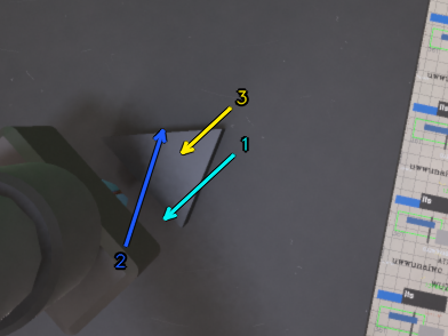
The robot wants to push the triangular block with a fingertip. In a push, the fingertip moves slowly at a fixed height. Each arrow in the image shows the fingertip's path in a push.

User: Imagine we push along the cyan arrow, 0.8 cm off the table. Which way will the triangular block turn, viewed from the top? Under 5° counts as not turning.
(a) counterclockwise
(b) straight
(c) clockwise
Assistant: c
